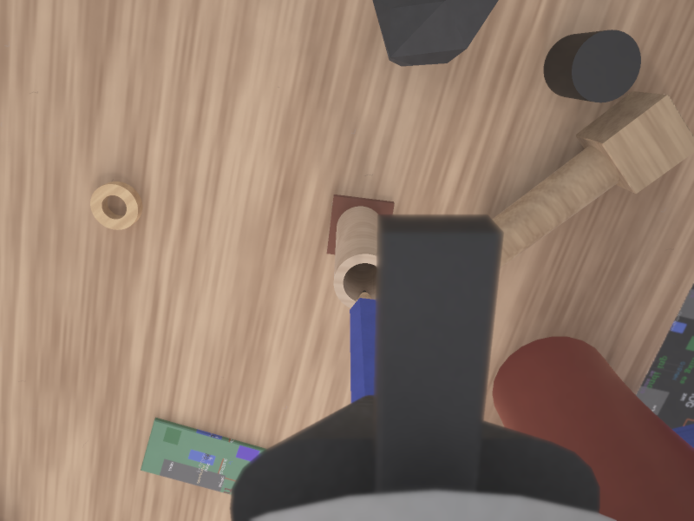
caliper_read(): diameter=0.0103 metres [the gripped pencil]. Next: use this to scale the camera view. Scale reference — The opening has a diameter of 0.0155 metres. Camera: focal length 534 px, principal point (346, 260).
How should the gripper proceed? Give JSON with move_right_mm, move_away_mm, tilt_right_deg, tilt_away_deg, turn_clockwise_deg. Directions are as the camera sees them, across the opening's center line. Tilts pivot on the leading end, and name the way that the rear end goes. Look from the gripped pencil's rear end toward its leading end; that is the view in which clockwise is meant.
{"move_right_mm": 0.3, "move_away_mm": 0.6, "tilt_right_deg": 0, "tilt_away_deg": 0, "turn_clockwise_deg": 0}
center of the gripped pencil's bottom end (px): (364, 291)
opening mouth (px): (364, 283)
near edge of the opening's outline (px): (363, 263)
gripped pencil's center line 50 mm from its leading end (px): (370, 370)
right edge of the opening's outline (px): (386, 281)
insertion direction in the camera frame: [0.00, -0.35, 0.94]
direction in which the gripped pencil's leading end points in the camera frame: [0.00, -0.35, 0.94]
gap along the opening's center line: 8.8 mm
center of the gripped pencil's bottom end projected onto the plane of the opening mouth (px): (363, 281)
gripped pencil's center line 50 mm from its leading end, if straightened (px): (370, 370)
